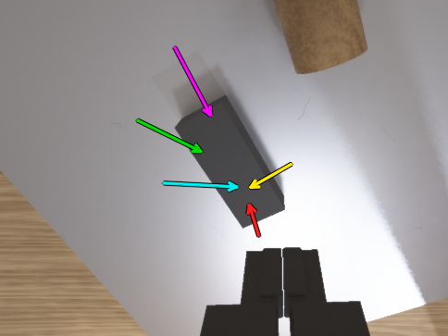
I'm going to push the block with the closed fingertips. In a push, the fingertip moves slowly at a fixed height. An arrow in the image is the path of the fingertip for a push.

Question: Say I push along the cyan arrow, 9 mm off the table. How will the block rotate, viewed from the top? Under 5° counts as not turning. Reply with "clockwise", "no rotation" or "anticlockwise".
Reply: anticlockwise
